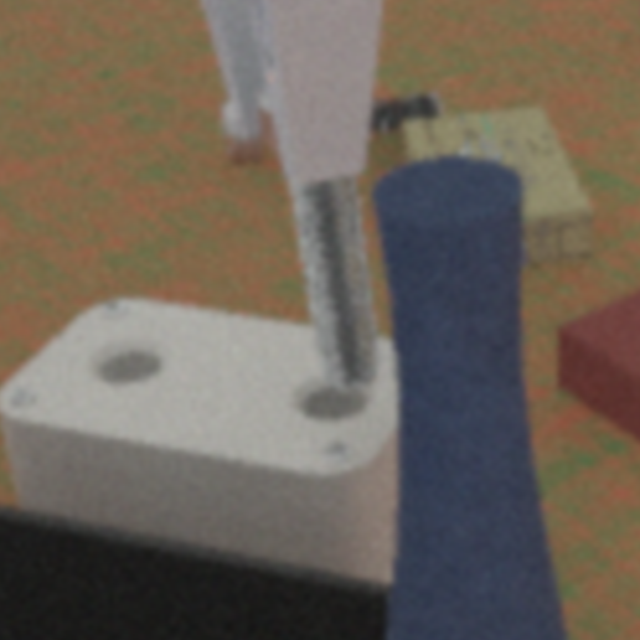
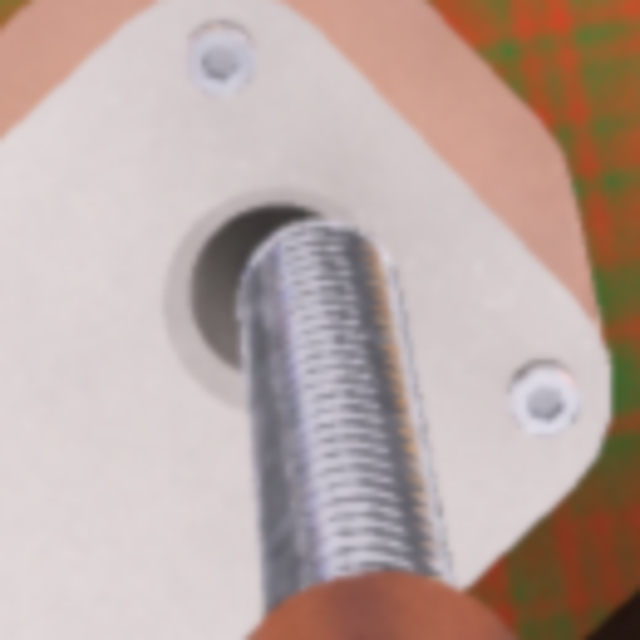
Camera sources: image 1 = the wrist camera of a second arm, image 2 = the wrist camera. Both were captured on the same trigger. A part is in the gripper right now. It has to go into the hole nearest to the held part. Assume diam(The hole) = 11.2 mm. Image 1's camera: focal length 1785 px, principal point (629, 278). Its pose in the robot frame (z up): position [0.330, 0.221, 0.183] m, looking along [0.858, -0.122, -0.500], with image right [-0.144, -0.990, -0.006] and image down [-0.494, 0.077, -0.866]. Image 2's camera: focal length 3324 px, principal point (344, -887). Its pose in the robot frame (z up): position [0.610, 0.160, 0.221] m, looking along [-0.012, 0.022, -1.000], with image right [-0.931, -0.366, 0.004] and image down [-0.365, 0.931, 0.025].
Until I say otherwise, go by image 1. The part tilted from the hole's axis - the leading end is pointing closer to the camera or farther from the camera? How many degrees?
farther, 5 degrees
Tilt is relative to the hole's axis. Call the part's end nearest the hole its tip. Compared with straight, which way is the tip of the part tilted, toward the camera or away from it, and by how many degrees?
Away from the camera, 5°
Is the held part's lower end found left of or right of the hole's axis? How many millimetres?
right, 3 mm
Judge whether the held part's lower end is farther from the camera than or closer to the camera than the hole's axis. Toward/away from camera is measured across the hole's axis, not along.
closer
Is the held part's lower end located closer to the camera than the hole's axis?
yes
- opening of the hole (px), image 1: (334, 396)
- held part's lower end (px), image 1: (351, 373)
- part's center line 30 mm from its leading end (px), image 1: (328, 221)
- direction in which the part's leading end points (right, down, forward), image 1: [0.03, 0.82, 0.57]
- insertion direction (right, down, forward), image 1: [0.01, 0.87, 0.50]
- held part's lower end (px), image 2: (319, 293)
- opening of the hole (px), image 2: (278, 302)
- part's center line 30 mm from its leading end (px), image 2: (353, 549)
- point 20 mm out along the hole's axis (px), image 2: (272, 438)
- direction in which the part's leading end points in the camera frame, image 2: [-0.07, -0.09, 0.99]
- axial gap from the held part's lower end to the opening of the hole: 5 mm
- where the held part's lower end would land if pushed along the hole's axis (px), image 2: (320, 261)
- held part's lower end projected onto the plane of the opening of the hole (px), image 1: (354, 399)
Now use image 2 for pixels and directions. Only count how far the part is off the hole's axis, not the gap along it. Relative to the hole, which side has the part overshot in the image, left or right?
Right
